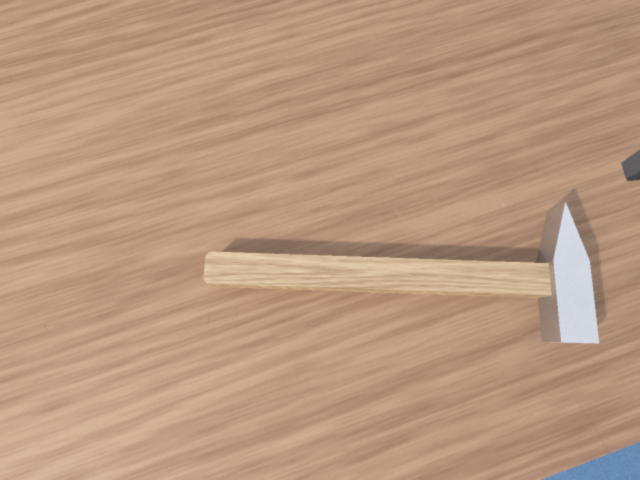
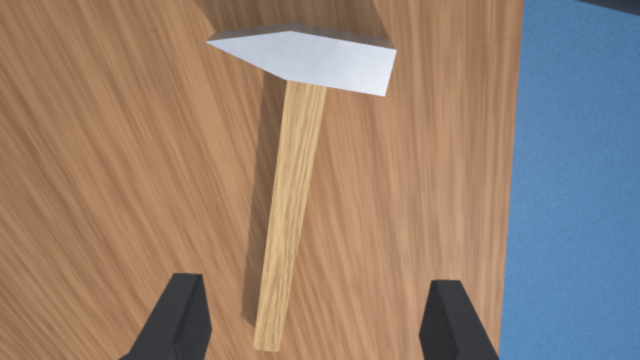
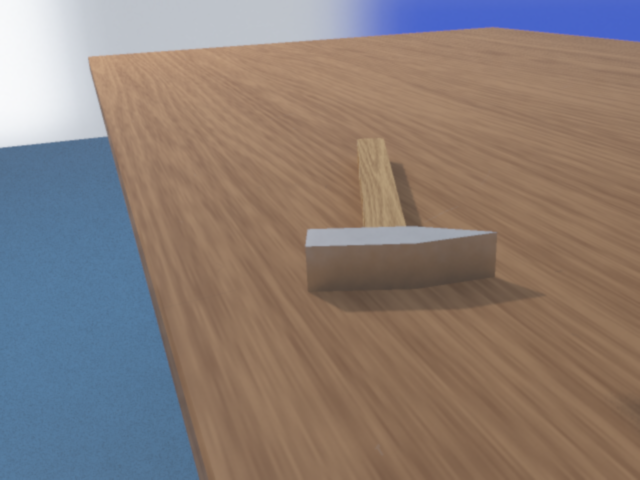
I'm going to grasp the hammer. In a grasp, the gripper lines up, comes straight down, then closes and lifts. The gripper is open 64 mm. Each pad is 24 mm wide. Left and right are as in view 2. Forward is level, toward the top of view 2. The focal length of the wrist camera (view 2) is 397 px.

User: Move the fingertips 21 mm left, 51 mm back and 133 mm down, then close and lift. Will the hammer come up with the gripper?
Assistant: No.

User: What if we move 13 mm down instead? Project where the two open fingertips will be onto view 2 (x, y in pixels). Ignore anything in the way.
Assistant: (217, 272) and (416, 277)

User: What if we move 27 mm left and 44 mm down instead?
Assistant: (168, 214) and (332, 218)
